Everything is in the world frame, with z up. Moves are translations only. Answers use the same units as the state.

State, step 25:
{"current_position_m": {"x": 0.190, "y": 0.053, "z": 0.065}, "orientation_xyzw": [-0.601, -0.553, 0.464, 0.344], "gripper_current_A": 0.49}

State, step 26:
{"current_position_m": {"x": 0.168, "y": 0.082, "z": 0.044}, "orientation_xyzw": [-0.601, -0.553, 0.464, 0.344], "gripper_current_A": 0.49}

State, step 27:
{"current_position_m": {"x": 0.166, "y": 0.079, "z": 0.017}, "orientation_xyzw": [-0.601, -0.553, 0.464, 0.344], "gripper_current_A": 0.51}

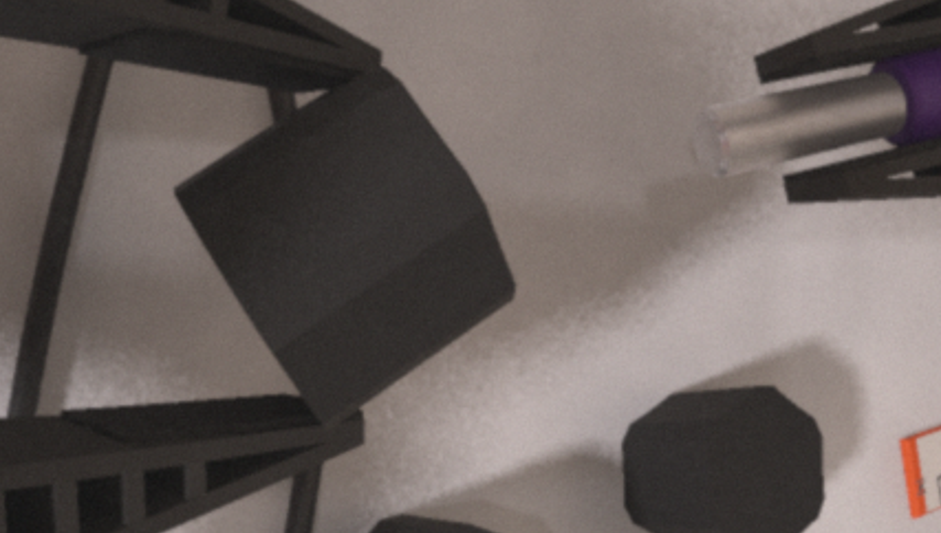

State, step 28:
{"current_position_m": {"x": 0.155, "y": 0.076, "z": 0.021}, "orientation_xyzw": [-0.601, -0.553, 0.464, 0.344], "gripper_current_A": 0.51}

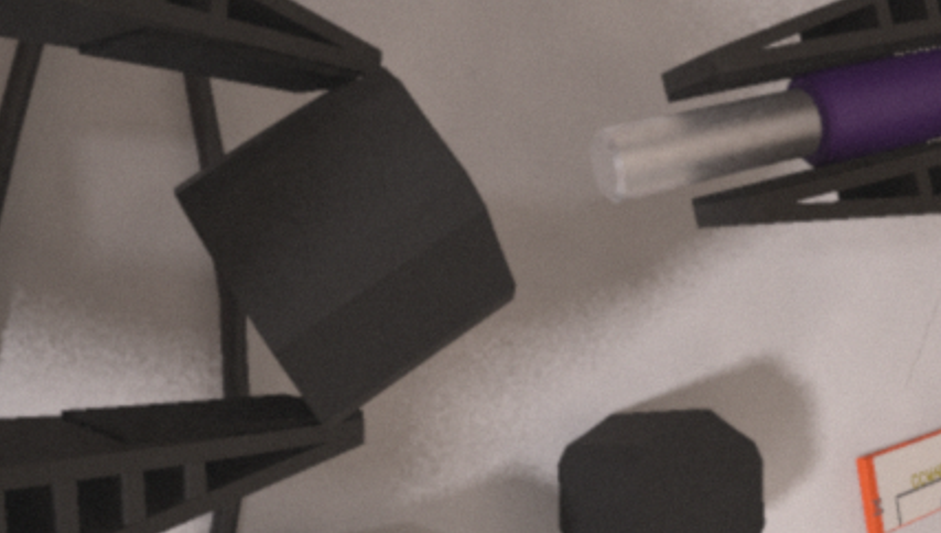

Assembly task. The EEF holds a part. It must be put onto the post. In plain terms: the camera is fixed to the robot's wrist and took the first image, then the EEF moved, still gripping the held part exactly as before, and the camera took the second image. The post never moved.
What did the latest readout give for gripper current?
0.51 A
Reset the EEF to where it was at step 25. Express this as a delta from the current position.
{"x": 0.035, "y": -0.023, "z": 0.044}
